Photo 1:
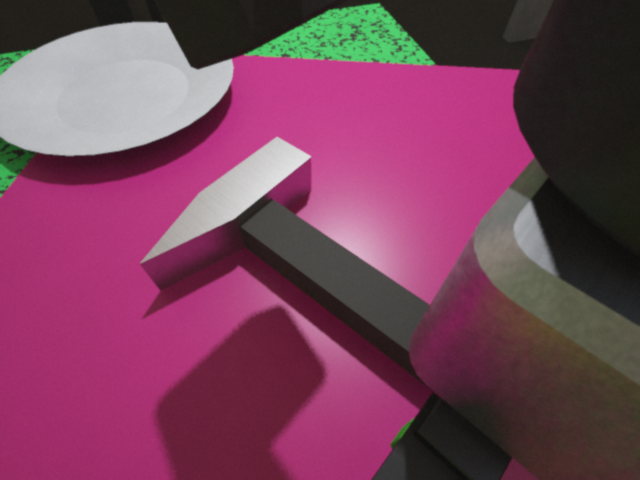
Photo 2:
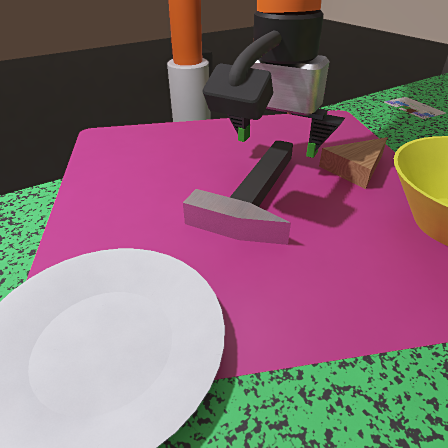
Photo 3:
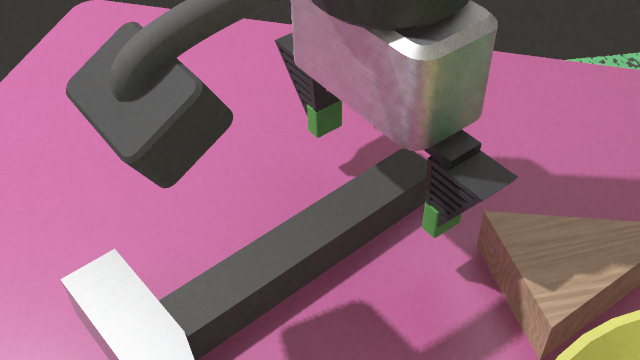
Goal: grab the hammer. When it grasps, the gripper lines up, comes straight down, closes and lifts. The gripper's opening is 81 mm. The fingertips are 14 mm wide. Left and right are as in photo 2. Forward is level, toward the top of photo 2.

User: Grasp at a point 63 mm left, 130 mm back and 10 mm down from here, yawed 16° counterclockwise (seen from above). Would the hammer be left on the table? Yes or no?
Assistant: Yes
